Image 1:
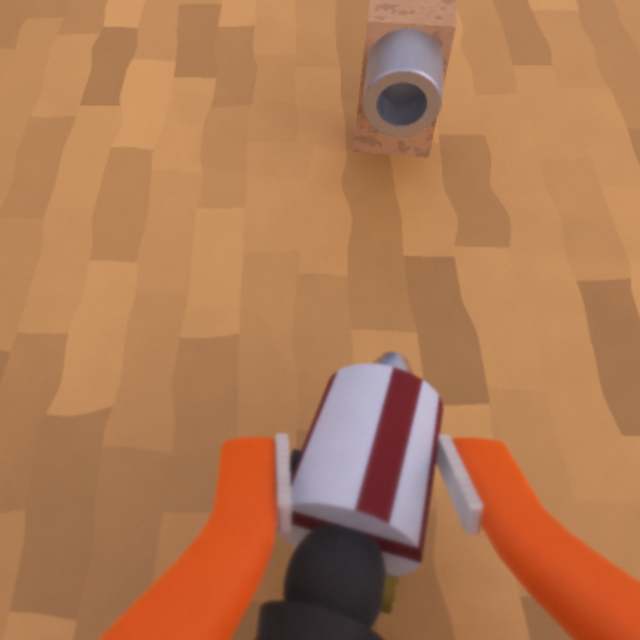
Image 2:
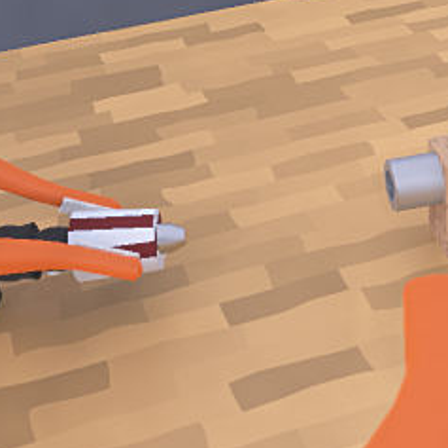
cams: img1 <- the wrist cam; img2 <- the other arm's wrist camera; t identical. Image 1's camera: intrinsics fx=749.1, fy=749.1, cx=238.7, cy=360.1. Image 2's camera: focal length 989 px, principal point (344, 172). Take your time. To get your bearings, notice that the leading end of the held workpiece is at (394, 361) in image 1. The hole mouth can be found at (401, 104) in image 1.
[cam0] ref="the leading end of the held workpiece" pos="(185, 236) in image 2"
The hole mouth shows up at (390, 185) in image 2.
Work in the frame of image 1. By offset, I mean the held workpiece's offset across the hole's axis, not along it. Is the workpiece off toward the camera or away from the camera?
away from the camera
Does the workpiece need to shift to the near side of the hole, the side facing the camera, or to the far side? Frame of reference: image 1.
near
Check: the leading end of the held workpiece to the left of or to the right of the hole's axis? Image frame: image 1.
Right
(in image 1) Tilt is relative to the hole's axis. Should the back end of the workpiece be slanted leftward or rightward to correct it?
It should be slanted rightward.
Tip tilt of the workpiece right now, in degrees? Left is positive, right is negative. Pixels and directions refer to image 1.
-8.7°
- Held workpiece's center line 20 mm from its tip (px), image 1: (365, 470)
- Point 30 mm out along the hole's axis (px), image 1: (393, 206)
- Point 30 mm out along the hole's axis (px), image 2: (290, 203)
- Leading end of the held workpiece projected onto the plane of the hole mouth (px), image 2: (392, 200)
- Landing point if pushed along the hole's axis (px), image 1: (410, 121)
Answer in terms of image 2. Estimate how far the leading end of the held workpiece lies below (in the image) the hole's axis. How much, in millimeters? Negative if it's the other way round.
4.2
